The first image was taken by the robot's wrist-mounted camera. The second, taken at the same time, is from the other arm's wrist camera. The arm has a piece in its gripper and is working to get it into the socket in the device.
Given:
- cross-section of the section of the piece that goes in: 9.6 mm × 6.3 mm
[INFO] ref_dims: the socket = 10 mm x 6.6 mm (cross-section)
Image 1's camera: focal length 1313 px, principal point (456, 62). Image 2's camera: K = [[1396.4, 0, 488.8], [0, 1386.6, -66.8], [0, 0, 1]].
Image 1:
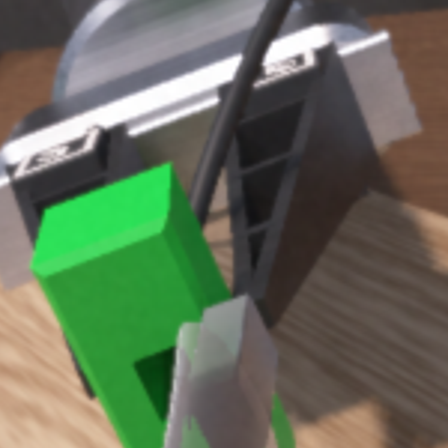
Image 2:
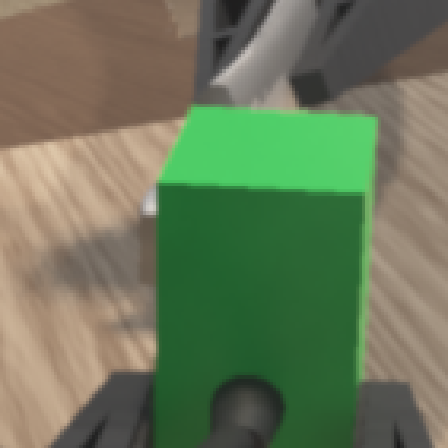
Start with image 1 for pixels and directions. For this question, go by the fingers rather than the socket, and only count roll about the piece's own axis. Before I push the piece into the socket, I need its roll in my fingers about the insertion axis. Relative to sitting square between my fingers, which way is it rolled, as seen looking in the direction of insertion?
Counterclockwise

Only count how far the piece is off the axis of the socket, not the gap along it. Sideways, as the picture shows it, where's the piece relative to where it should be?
Too far right

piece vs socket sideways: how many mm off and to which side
8.6 mm, right

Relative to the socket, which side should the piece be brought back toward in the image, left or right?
Left

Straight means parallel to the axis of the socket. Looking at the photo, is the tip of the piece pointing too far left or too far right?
It's pointing too far right.

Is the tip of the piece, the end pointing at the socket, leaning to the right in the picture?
Yes

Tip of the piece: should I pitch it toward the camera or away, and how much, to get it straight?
Away, 2.0°

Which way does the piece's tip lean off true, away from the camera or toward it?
Toward

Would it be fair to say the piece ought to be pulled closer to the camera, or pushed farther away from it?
pushed
